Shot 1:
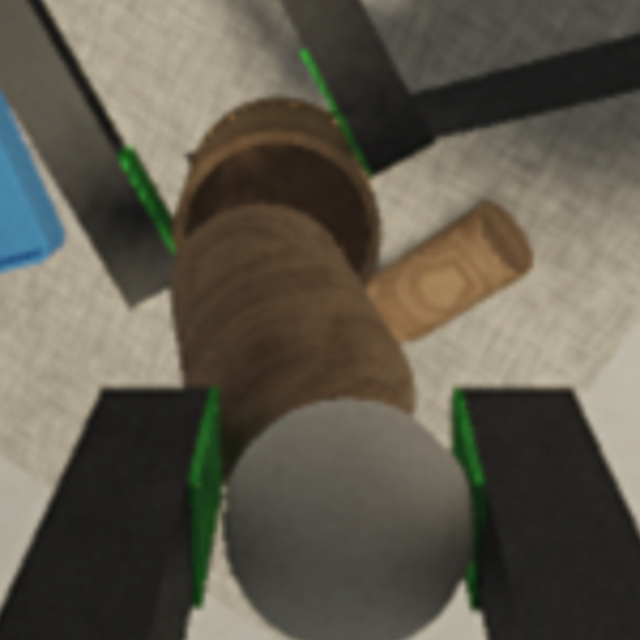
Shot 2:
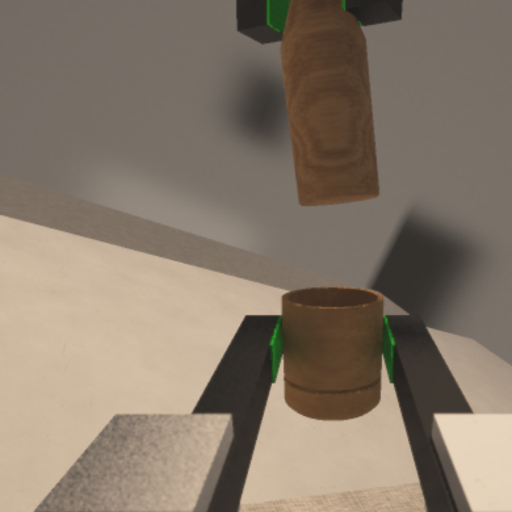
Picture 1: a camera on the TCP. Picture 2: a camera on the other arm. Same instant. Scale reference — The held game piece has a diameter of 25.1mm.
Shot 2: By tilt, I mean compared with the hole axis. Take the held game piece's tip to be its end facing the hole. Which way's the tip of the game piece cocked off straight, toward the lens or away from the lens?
Toward
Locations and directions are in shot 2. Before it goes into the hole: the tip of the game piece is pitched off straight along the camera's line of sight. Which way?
Toward the lens
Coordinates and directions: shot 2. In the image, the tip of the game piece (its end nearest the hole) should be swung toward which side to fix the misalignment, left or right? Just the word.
left
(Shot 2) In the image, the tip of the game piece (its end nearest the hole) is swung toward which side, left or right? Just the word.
right
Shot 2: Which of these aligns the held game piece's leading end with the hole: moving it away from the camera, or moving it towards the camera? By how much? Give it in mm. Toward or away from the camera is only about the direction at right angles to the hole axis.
1.0 mm away
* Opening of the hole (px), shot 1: (277, 235)
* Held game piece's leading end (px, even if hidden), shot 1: (259, 290)
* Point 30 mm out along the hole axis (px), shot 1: (275, 288)
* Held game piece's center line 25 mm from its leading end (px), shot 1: (281, 350)
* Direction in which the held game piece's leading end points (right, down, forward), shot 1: [-0.12, -0.32, 0.94]
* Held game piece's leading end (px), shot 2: (339, 200)
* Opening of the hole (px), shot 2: (332, 296)
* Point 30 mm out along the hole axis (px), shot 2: (332, 202)
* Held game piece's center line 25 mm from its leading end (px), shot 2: (330, 115)
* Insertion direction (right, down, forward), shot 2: [0.00, 0.97, 0.25]
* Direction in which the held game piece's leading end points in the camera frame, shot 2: [0.11, 0.98, 0.18]
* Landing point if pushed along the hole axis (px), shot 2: (338, 297)
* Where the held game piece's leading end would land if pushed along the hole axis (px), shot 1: (262, 235)
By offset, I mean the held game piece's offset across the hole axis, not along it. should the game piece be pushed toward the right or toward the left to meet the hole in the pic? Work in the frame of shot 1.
toward the right
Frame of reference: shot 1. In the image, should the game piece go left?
No
